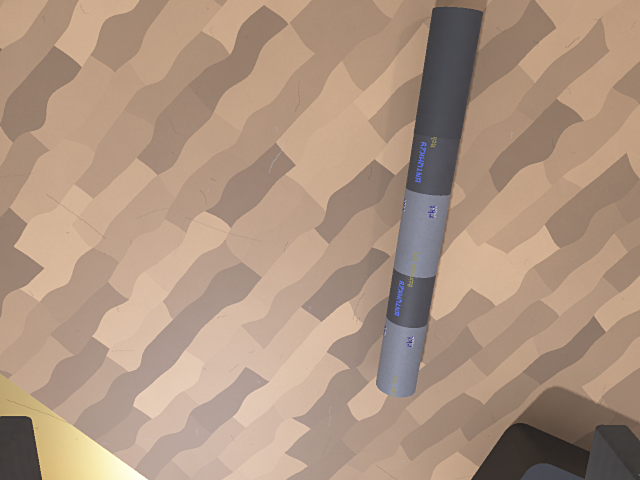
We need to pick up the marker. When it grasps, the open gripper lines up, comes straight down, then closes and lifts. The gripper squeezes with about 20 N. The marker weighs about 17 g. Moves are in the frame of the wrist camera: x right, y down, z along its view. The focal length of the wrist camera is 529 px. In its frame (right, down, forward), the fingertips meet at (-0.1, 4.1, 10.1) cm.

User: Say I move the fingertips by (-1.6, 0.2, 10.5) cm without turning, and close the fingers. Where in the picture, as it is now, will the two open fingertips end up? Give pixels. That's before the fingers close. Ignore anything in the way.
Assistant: (140, 348) and (410, 352)

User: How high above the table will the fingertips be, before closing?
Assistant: 1.0 cm

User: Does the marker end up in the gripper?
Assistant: No

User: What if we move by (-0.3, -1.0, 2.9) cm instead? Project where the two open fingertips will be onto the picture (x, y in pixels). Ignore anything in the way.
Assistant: (89, 362) and (515, 369)
